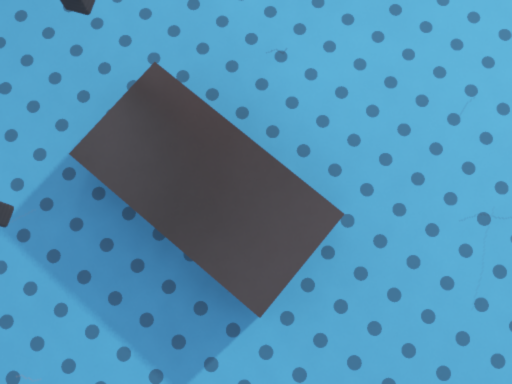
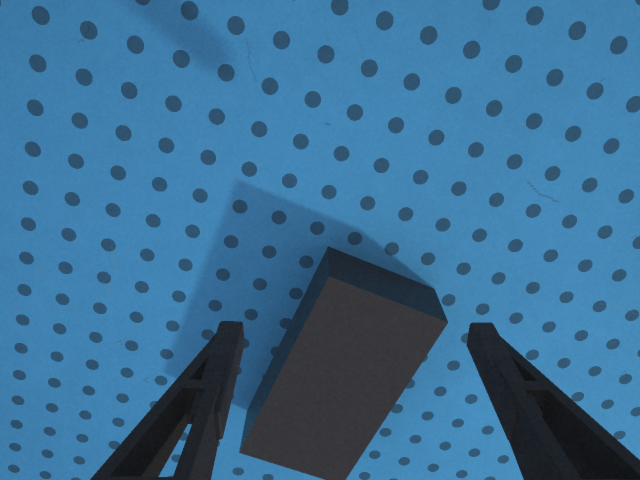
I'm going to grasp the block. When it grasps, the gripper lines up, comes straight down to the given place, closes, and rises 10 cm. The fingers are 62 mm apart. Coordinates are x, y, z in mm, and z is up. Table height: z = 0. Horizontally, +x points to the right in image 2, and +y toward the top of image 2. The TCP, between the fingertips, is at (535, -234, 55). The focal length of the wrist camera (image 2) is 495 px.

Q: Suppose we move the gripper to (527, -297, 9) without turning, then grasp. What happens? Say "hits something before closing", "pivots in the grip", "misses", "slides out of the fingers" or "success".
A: success

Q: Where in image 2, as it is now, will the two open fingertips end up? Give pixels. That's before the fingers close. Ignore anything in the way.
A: (250, 394) and (399, 395)
